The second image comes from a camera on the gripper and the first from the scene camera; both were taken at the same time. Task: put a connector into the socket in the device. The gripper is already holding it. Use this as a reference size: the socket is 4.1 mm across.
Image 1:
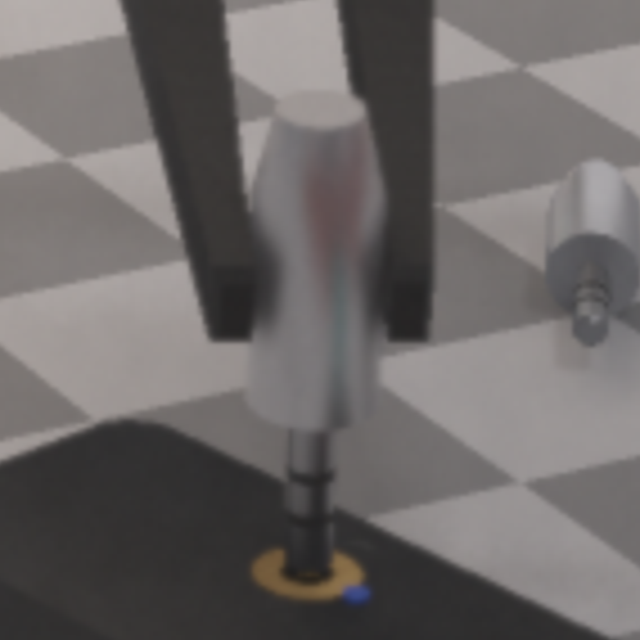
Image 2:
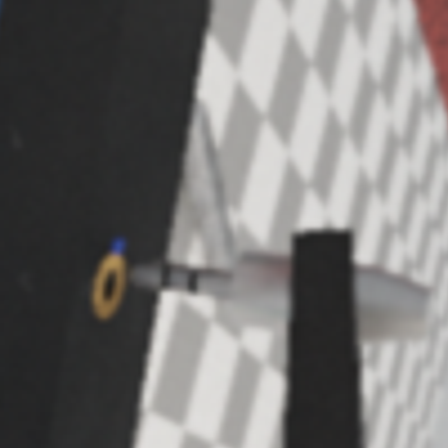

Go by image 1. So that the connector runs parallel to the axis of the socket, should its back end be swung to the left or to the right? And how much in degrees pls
0°
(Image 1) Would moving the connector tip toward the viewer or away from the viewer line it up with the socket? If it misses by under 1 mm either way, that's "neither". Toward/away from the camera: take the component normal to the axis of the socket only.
Away
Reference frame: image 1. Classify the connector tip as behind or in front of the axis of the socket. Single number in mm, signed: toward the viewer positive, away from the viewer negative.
3.0
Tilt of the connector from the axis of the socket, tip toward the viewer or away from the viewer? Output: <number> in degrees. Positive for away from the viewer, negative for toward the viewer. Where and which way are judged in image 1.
3
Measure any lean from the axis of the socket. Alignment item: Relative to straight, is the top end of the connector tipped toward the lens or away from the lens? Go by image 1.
The top end is tipped 3° toward the lens.
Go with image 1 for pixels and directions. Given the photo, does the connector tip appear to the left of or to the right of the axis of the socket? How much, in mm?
0.1 mm right
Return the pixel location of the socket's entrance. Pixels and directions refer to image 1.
[307, 573]
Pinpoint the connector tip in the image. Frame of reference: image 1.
[308, 567]
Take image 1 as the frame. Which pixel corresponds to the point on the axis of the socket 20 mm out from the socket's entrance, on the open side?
[312, 326]
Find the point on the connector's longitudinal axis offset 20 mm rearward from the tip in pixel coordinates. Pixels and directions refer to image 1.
[314, 324]
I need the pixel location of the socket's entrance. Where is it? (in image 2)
[109, 285]
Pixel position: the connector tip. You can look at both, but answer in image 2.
[134, 271]
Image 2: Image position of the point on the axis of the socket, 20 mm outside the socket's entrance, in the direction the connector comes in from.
[263, 315]
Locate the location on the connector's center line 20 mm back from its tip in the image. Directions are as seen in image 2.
[290, 294]
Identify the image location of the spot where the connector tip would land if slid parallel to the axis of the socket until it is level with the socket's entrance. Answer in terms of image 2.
[119, 269]
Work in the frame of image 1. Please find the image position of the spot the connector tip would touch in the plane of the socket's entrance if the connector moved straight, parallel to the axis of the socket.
[307, 591]
